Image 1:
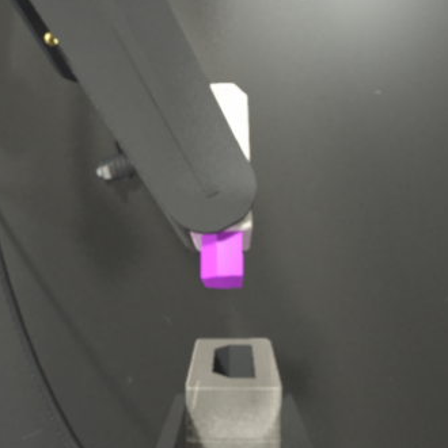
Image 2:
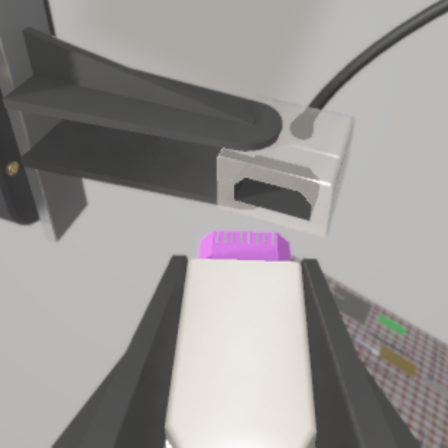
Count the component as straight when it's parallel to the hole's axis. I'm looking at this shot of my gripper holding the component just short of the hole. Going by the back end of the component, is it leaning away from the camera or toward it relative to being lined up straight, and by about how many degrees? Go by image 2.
Toward the camera, 6°
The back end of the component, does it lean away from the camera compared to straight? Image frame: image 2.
No
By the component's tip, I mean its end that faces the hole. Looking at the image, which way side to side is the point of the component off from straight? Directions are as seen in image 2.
Left
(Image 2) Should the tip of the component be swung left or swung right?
It should be swung right.
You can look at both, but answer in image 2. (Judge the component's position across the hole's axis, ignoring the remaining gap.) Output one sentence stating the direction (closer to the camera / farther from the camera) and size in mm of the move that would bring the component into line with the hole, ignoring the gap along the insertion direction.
Move it 2 mm farther from the camera.
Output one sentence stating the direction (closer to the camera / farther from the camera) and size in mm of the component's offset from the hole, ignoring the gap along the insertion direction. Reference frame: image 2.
The component is 2 mm closer to the camera.
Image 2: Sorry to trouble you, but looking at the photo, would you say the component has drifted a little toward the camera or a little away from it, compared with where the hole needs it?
toward
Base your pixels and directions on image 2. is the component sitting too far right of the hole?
no
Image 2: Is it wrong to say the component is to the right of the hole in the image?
Yes
